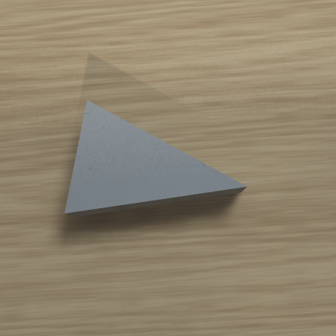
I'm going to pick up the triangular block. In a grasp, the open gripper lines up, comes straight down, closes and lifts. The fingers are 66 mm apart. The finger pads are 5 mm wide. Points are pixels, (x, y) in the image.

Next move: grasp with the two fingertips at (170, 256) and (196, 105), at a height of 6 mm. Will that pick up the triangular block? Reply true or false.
true
